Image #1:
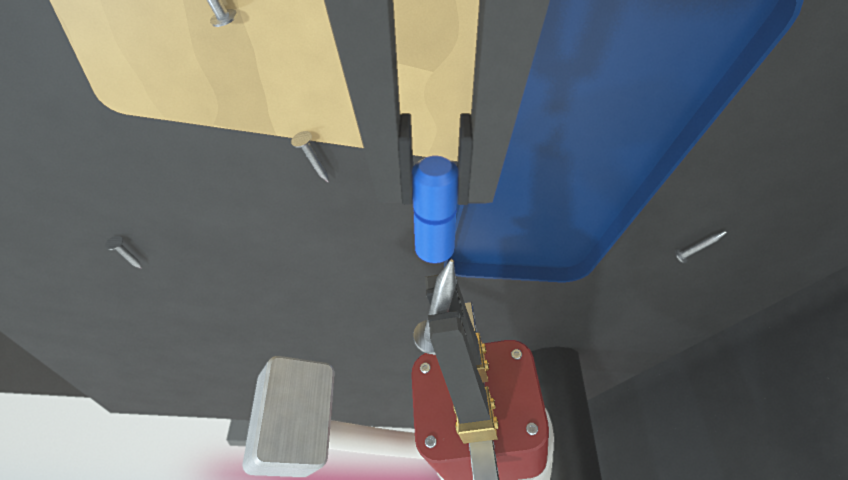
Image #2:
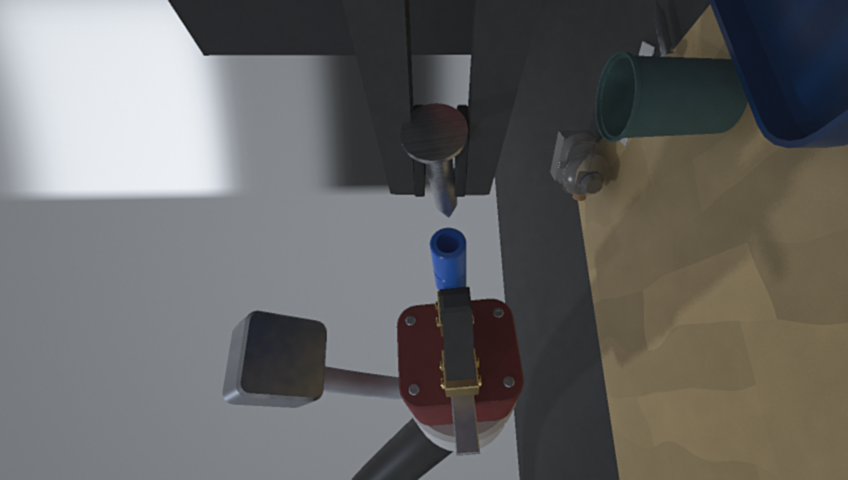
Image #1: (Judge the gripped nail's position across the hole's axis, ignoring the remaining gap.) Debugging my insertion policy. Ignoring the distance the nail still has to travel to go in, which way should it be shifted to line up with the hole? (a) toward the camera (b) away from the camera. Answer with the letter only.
a
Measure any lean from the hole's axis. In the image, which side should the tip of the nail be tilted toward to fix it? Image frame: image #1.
Left
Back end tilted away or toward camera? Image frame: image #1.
toward
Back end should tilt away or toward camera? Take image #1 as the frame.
away
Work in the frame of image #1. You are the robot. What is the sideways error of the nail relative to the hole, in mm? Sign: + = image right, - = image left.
+4.7 mm
